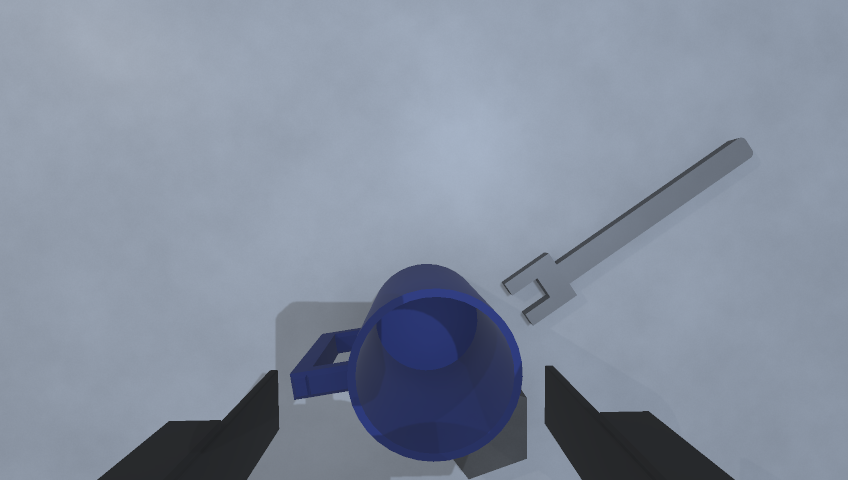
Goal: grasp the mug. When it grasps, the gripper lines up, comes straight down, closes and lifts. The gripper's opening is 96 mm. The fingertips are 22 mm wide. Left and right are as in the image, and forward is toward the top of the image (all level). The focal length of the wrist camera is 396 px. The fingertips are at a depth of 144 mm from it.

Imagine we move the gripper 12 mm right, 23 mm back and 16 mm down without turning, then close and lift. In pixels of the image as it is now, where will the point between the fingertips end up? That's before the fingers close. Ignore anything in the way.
[442, 435]

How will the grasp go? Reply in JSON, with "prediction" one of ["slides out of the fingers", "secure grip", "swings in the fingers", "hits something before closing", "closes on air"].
{"prediction": "closes on air"}

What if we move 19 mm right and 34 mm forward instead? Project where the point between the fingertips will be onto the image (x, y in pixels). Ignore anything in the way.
[466, 302]

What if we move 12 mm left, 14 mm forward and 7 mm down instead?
[382, 351]

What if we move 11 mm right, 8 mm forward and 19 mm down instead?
[439, 356]

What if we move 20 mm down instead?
[412, 375]

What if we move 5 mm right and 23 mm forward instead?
[427, 333]

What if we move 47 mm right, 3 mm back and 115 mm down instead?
[483, 323]

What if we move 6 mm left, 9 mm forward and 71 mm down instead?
[401, 323]

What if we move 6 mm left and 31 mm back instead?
[397, 479]
